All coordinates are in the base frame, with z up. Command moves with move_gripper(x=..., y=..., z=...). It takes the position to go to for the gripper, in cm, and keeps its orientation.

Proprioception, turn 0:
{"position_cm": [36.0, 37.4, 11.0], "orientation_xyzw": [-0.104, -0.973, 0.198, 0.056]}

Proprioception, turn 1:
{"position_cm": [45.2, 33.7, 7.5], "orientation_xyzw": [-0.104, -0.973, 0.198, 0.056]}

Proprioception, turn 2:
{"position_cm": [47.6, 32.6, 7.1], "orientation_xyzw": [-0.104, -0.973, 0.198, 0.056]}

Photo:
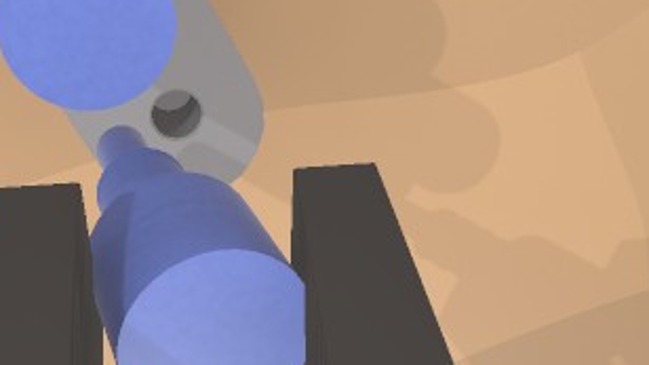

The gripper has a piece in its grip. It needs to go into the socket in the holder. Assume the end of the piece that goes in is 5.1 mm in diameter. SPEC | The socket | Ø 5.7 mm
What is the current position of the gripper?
[47.6, 32.6, 7.1]
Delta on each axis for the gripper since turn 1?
[2.4, -1.1, -0.4]
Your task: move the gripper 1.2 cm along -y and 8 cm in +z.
move_gripper(x=47.6, y=31.4, z=15.1)
